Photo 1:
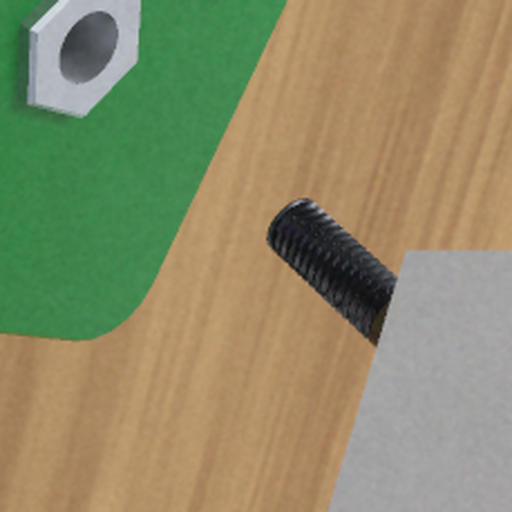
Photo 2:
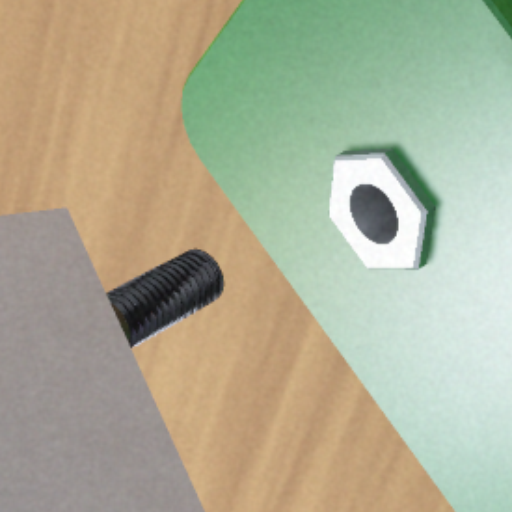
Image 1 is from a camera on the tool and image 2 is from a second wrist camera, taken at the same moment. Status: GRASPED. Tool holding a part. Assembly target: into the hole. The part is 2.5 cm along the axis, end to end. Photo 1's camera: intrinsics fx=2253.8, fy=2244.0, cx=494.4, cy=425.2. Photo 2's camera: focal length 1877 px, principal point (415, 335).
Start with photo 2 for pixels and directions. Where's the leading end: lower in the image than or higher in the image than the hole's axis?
higher
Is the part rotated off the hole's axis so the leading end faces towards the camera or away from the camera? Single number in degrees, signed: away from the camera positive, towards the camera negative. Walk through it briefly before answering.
Leading end at (202, 275)
10 mm back along its center line: (124, 317)
If it were straight, that would be at (113, 322)
The difference has a component of 10.7 px towards the camera
At about 6.6 px/mm, that's 10.7 / 6.6 = 1.6 mm
Its tail end leans asin(1.6 / 10) = 9° that way, so its leading end points away from the camera
So: +9
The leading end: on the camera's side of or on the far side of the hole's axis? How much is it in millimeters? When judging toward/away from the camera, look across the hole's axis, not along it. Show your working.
Photo 2: leading end at (202, 275), hole at (373, 214)
Photo 1: leading end at (290, 223), hole at (88, 47)
Let g be the gap along the axis, d the offset away from photo 2's camera, and s the offset downward in photo 2
s ≈ -2.5 mm
In photo 2 it looks 15.2 mm out along the axis: 0.76 g + 0.65 d + 0.01 s = 15.2
In photo 1 it looks 3.4 mm across the axis (down is positive): -1.0 d - 0.03 s = 3.4
Solving: g = 22.9 mm, d = -3.3 mm
So: 3.3 mm to the camera's side
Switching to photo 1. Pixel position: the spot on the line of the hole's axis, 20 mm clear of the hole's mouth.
(272, 159)
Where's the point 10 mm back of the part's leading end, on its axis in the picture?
(375, 302)
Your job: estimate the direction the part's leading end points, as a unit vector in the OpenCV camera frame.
[-0.66, -0.62, 0.42]
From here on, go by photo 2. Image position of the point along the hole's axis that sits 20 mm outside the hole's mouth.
(220, 298)
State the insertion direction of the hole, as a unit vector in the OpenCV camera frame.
[0.65, -0.41, 0.64]
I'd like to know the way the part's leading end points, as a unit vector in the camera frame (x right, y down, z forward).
[0.55, -0.37, 0.75]
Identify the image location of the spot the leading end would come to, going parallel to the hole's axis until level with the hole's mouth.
(381, 179)
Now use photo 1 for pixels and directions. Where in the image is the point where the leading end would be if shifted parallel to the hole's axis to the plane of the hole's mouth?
(83, 94)
